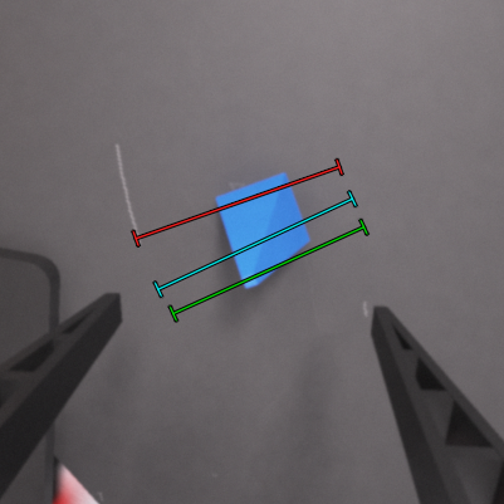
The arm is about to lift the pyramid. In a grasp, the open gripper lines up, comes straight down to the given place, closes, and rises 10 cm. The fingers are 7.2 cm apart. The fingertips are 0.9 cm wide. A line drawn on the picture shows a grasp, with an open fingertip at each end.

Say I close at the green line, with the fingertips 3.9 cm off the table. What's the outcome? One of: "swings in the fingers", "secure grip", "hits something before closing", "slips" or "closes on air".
secure grip
